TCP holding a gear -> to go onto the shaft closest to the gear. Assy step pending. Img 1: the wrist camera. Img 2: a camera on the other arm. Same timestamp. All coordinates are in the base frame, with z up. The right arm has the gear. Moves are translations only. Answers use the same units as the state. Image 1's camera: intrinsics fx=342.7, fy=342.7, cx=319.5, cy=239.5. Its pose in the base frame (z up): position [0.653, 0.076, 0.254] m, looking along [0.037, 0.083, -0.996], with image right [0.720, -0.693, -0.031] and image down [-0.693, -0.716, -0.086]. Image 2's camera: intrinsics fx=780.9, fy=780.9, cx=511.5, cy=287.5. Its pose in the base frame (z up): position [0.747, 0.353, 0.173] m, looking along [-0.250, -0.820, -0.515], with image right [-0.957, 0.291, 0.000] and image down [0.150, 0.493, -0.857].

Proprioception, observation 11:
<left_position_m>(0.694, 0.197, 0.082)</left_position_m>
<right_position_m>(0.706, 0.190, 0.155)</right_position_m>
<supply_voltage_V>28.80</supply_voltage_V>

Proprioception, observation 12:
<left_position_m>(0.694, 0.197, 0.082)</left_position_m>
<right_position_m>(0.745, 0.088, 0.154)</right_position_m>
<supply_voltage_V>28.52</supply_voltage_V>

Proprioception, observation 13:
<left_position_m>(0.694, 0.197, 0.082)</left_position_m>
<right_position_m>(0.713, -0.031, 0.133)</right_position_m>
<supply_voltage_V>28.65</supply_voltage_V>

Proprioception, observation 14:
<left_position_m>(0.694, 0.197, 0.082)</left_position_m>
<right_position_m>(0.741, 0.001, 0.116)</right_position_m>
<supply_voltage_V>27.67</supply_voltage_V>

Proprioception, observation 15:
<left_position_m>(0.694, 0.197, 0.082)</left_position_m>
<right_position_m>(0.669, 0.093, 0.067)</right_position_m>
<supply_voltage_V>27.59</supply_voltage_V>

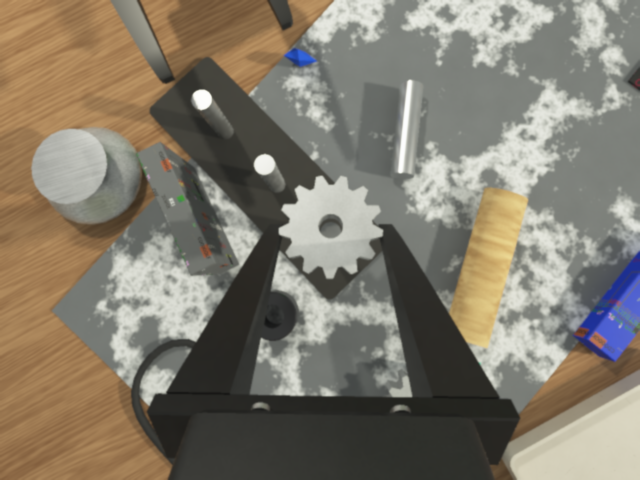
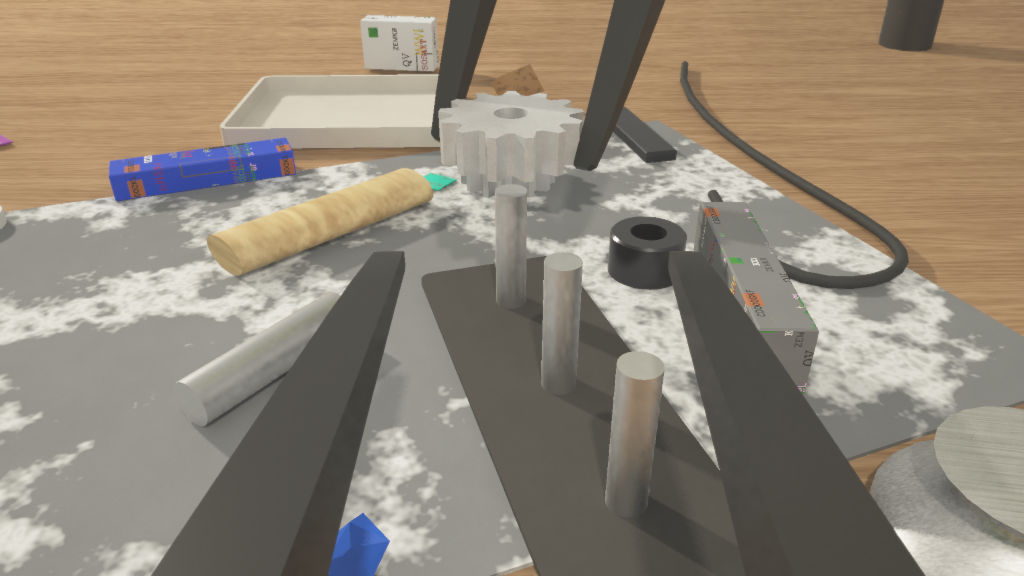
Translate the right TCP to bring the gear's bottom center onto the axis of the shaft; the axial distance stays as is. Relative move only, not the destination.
(0.000, 0.000, 0.000)
